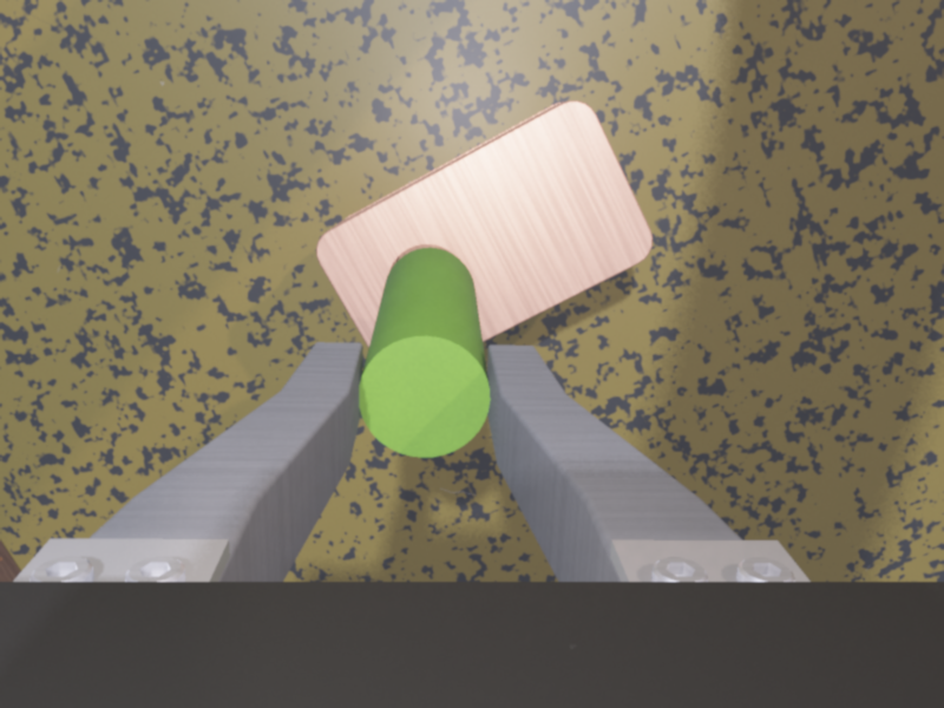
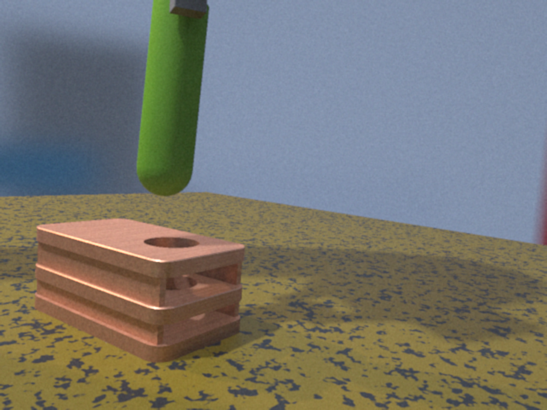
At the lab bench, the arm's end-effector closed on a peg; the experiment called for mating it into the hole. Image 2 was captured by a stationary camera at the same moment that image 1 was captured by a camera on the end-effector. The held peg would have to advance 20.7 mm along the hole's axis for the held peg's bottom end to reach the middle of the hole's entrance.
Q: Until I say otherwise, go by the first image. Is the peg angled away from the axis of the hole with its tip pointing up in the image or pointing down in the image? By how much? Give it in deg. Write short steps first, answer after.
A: Tip at (430, 281)
50 mm back along its center line: (427, 337)
If it were straight, that would be at (414, 324)
The difference has a component of 13.6 px down in the image
At about 4.25 px/mm, that's 13.6 / 4.25 = 3.2 mm
Its back end leans asin(3.2 / 50) = 4° that way, so its tip points up in the image
Answer: Up, 4°
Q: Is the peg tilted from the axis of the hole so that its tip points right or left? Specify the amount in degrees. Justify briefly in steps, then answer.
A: Tip at (430, 281)
50 mm back along its center line: (427, 337)
If it were straight, that would be at (414, 324)
The difference has a component of 12.8 px right
At about 4.37 px/mm, that's 12.8 / 4.37 = 2.9 mm
Its back end leans asin(2.9 / 50) = 3° that way, so its tip points left
Answer: Left, 3°
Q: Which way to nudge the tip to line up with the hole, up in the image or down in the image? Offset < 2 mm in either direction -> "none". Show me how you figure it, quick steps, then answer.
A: Tip at (430, 281), hole at (427, 284)
Gap along the axis ≈ 20.7 mm
Pushed straight in, it lands at (435, 268)
Its miss has a component of 15.3 px up in the image
Scale that way ≈ 3.18 px/mm
Offset = 15.3 / 3.18 = 4.8 mm
Answer: Down
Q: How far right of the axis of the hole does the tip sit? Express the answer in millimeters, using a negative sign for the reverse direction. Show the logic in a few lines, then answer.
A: Tip at (430, 281), hole at (427, 284)
Gap along the axis ≈ 20.7 mm
Pushed straight in, it lands at (435, 268)
Its miss has a component of 7.8 px right
Scale that way ≈ 3.22 px/mm
Offset = 7.8 / 3.22 = 2.4 mm
Answer: 2.4
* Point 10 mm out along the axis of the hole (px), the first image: (425, 290)
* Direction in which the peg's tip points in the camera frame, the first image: [-0.03, -0.34, 0.94]
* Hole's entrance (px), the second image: (171, 242)
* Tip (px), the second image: (162, 195)
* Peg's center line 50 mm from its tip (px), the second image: (173, 84)
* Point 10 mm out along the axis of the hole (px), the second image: (173, 220)
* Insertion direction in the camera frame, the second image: [-0.07, 0.99, 0.09]
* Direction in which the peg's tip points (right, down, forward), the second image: [-0.10, 0.99, 0.01]
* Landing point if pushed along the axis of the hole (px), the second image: (160, 241)
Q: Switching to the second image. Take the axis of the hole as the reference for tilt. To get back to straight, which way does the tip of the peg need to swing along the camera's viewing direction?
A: Away from the camera
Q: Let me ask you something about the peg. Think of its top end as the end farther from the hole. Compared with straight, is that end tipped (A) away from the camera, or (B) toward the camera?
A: A
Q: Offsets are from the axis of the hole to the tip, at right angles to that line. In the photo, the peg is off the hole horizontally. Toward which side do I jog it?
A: The right side
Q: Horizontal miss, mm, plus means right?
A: -5.3 mm
